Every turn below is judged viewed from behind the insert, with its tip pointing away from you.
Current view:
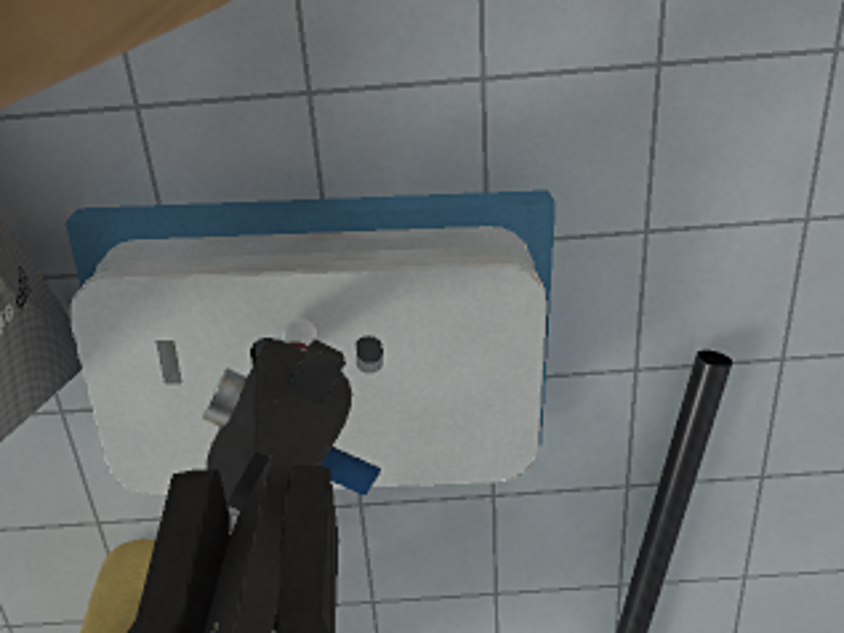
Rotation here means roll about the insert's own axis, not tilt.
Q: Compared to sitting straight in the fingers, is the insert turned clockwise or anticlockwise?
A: Clockwise

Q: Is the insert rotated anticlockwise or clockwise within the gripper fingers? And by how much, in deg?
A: 31° clockwise
